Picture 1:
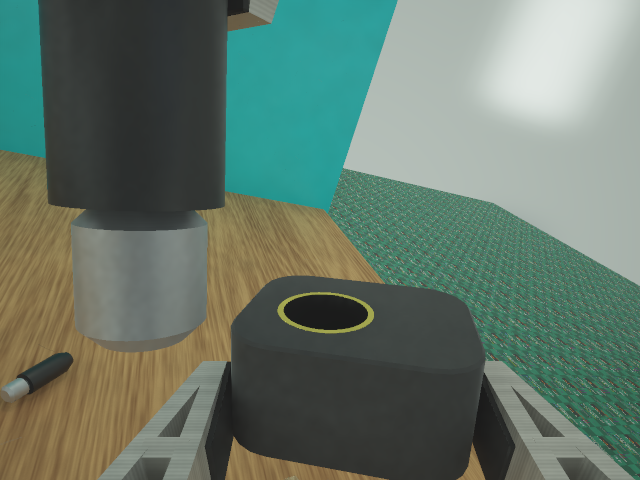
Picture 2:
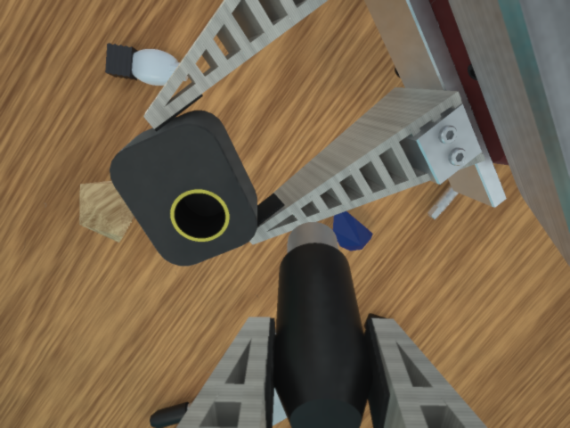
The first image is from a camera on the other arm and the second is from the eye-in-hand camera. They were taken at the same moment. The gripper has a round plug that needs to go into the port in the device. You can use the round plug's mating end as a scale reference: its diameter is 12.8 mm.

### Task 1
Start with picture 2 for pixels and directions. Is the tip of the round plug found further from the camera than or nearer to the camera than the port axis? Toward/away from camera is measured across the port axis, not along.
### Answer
Further
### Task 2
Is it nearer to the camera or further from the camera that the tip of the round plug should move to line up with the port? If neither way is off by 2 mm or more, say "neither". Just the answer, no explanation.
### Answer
Nearer
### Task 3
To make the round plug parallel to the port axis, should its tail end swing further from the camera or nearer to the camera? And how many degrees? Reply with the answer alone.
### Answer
3° nearer
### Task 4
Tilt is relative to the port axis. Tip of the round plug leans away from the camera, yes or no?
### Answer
No
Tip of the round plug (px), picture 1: (144, 334)
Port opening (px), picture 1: (325, 310)
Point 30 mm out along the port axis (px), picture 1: (336, 116)
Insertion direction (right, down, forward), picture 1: [-0.05, 0.96, 0.26]
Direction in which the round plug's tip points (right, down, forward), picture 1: [-0.05, 0.99, 0.15]
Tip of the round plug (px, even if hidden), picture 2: (311, 239)
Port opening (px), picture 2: (200, 216)
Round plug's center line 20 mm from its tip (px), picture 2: (315, 289)
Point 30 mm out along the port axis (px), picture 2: (180, 283)
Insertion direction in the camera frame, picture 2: [-0.07, -0.43, 0.90]
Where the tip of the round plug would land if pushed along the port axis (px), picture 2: (308, 228)
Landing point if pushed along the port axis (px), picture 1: (148, 386)
